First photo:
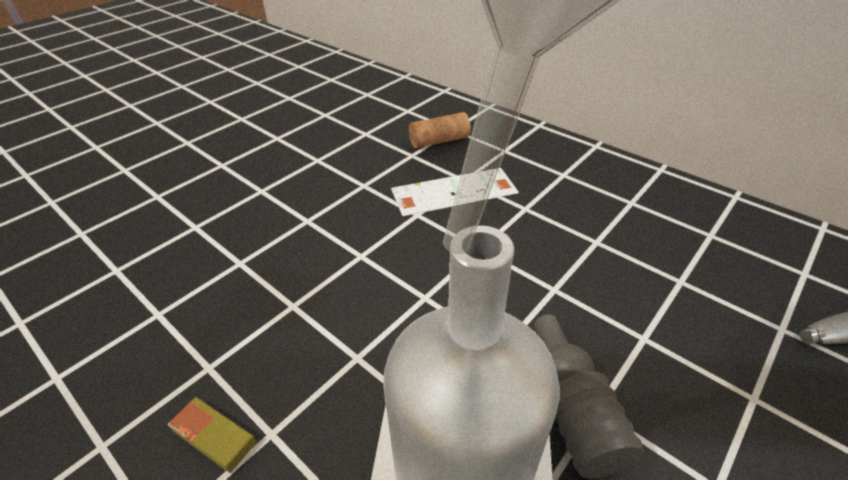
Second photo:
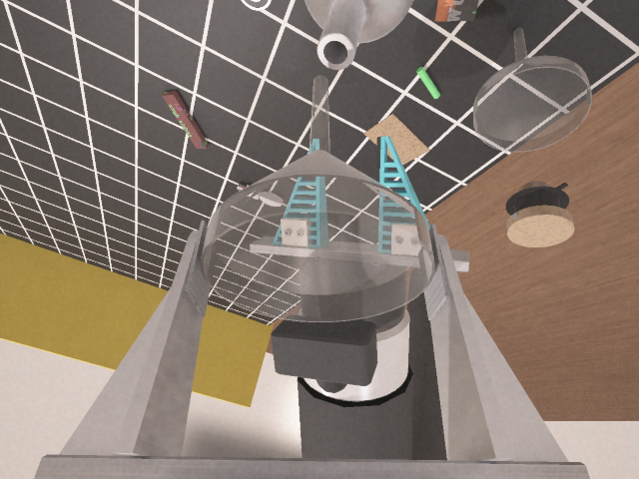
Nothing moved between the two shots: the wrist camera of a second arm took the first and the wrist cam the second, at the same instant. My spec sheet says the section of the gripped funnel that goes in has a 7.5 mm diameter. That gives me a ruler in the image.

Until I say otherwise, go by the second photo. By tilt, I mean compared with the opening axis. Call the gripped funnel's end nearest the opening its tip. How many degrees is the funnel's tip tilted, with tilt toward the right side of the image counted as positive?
-10.2°
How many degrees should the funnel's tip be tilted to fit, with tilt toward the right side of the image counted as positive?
10.2°
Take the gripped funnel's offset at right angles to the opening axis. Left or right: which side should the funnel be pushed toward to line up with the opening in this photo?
right
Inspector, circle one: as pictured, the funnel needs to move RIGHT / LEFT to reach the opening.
Right
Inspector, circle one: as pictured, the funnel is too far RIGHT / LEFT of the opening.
Left
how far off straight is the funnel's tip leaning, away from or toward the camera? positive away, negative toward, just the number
+5.2°
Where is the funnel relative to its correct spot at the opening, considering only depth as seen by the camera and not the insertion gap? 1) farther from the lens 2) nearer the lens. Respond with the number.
1
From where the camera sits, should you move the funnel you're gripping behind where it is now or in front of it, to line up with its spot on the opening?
In front
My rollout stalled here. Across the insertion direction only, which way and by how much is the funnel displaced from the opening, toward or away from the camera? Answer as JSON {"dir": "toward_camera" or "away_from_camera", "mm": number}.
{"dir": "away_from_camera", "mm": 9.7}
